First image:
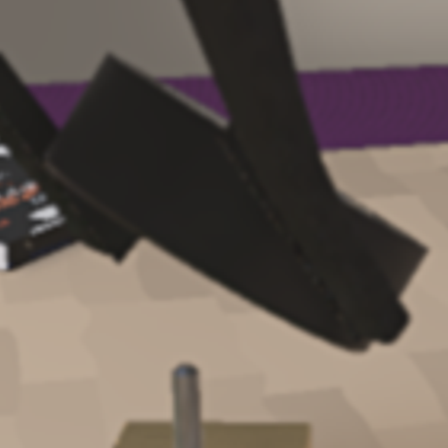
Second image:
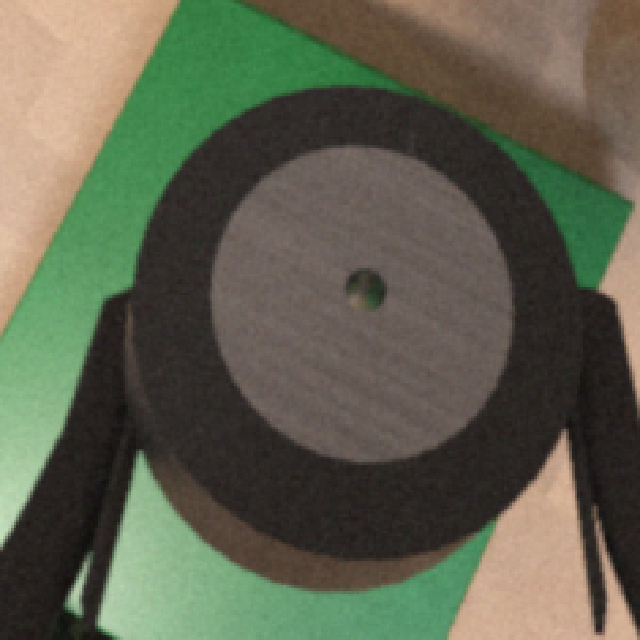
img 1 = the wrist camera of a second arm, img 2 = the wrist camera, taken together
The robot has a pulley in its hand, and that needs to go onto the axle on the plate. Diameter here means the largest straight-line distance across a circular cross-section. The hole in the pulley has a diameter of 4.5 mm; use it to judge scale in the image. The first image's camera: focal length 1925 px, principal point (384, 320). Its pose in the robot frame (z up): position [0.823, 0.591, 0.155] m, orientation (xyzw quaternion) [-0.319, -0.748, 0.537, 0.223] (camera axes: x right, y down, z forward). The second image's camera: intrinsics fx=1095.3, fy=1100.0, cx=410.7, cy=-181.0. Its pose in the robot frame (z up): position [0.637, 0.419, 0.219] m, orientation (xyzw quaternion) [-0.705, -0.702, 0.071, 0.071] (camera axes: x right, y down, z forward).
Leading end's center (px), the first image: (205, 258)
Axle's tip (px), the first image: (185, 365)
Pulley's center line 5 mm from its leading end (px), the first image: (226, 224)
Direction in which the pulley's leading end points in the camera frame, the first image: [-0.52, 0.85, 0.07]
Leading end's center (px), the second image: (338, 342)
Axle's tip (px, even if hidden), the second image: (345, 350)
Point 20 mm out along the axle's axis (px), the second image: (334, 400)
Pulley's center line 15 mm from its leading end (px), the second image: (364, 292)
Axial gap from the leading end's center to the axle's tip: 13.4 mm
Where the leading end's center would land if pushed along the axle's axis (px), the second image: (345, 314)
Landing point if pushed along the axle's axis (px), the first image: (209, 356)
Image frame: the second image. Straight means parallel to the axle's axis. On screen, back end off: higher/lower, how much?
Higher, 32°
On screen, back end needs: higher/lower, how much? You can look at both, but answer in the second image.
Lower, 32°
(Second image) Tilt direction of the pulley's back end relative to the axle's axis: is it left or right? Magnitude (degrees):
Right, 13 degrees
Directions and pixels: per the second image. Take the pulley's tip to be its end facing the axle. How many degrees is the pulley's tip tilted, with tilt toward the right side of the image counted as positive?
-13°
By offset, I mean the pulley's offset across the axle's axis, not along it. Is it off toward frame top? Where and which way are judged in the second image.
Yes
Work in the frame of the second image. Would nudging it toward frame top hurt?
Yes
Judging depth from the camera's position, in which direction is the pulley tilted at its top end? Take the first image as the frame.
Away from the camera's position
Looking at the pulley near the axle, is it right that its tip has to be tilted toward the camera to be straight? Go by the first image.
No
